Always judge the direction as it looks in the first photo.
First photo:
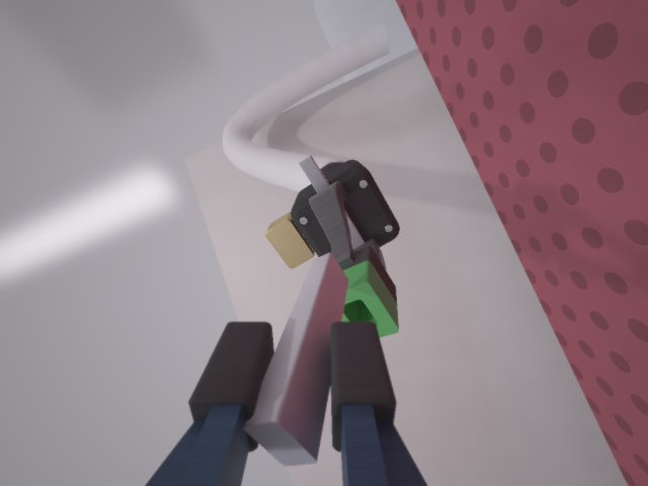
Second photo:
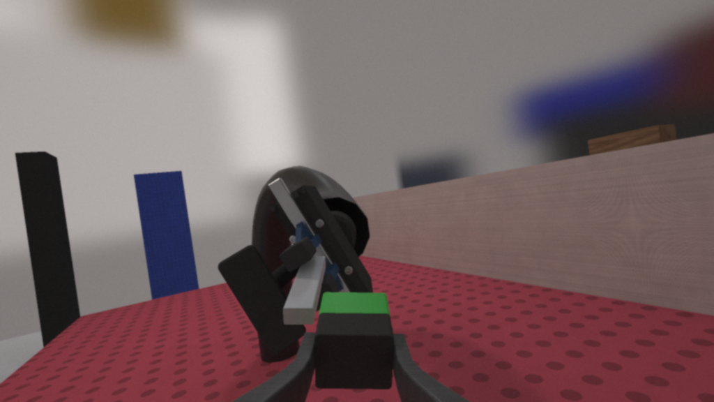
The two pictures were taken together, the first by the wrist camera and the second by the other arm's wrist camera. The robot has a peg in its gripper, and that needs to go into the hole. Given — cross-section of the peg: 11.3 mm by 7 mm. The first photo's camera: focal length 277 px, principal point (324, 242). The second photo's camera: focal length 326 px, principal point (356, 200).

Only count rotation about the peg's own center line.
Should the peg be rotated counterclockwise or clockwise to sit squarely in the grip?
Clockwise

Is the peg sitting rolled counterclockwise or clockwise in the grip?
Counterclockwise
